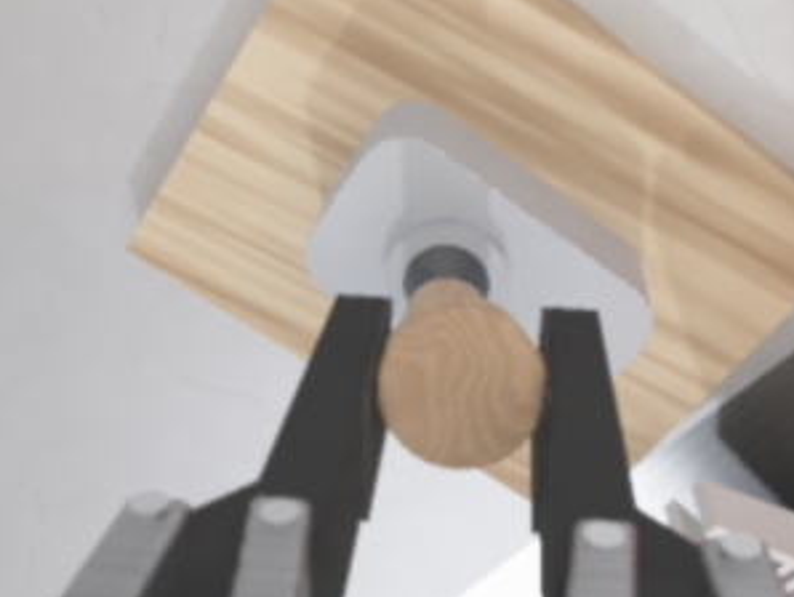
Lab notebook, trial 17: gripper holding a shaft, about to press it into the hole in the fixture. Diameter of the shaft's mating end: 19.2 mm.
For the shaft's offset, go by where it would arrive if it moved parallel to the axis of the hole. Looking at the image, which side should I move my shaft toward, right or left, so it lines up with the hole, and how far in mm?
Left, 1.3 mm

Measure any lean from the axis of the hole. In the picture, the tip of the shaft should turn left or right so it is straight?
right

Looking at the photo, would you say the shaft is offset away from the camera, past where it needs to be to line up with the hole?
Yes

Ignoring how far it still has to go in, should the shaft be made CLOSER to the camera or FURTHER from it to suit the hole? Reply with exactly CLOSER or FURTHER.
CLOSER

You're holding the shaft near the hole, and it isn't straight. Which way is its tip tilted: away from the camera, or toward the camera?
away

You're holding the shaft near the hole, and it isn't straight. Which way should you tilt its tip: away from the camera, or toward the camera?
toward
